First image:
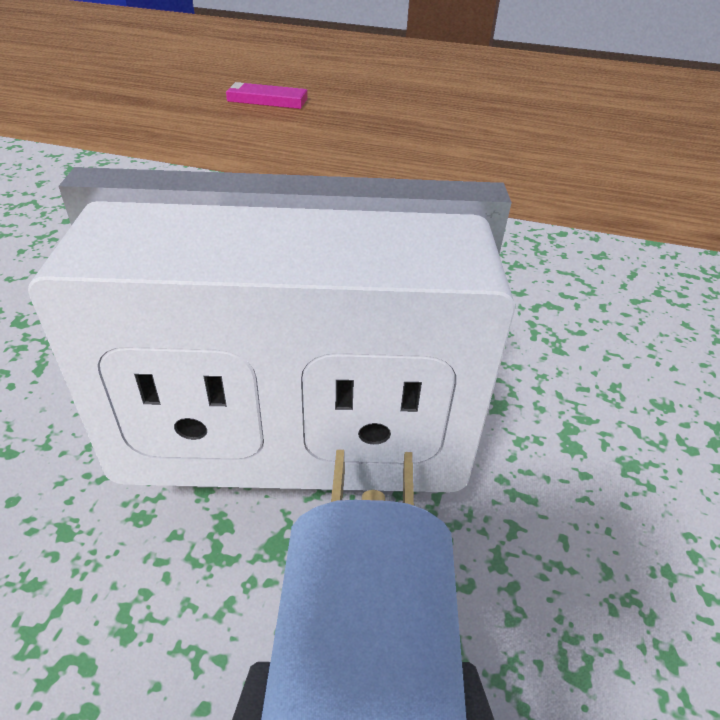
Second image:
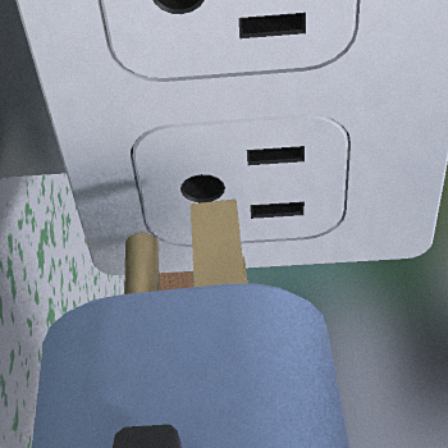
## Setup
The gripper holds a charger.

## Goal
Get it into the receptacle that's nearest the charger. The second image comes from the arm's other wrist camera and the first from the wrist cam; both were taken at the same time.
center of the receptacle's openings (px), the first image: [376, 414]
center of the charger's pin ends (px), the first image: [373, 477]
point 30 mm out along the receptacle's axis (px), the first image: [379, 553]
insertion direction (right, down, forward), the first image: [0.00, -0.68, 0.74]
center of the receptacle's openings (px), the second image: [242, 186]
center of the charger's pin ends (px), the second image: [182, 236]
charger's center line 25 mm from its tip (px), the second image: [189, 404]
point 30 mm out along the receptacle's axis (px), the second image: [258, 378]
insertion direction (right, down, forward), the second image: [0.00, -0.68, 0.74]
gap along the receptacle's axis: 8.4 mm
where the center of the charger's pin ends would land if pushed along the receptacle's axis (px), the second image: [182, 189]
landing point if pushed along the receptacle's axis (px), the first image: [373, 443]

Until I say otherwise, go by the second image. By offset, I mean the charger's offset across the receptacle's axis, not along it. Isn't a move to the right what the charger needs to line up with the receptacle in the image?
Yes

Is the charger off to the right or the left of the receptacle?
It's off to the left.

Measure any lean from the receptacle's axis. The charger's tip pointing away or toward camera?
away

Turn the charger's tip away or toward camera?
toward

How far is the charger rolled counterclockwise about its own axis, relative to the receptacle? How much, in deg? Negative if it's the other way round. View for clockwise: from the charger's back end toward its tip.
+2

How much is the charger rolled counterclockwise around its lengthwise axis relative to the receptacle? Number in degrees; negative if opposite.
+2

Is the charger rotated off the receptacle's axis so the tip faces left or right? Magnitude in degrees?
left, 1°

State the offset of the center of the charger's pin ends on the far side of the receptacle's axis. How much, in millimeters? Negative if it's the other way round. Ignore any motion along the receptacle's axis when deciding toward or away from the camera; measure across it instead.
+0.2

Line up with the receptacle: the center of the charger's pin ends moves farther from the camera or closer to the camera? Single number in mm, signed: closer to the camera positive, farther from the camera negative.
+0.2

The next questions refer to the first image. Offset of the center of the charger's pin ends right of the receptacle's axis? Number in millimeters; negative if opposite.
-0.7
